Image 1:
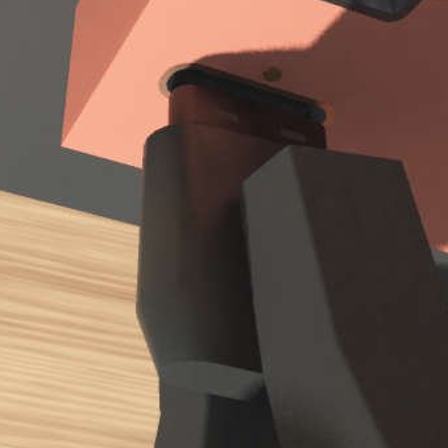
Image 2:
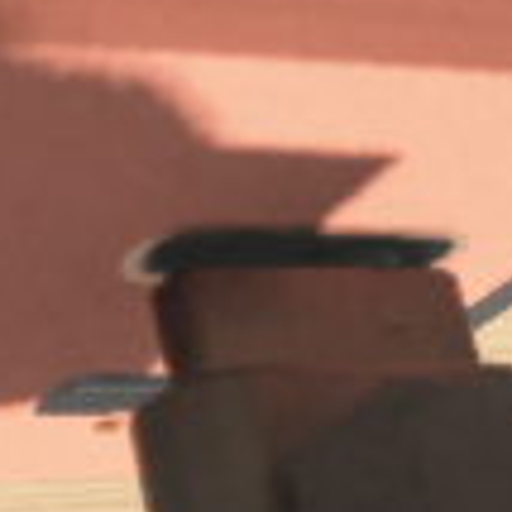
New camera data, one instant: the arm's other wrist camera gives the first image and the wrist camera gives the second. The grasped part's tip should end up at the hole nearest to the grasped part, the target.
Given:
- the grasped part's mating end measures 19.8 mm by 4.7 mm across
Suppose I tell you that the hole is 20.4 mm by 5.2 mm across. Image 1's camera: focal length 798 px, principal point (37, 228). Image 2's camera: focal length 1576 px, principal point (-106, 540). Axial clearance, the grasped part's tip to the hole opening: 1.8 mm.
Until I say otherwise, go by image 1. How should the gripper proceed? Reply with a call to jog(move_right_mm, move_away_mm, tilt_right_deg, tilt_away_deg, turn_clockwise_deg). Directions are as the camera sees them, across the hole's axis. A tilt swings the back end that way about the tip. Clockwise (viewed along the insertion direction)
jog(0.0, -0.1, 0, 0, 0)

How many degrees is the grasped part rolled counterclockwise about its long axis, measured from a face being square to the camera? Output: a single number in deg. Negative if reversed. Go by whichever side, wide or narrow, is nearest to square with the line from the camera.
-32
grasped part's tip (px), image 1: (247, 114)
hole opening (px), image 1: (247, 101)
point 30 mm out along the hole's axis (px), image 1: (255, 335)
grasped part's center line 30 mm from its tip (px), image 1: (256, 353)
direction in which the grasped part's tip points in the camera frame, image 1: [0.10, -0.86, 0.50]
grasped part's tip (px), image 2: (305, 283)
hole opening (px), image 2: (298, 255)
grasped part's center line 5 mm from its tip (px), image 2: (325, 363)
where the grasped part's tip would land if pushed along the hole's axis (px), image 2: (298, 254)
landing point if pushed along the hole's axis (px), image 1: (247, 101)

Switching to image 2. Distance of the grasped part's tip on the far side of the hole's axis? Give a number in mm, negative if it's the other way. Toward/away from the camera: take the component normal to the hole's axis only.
-0.1
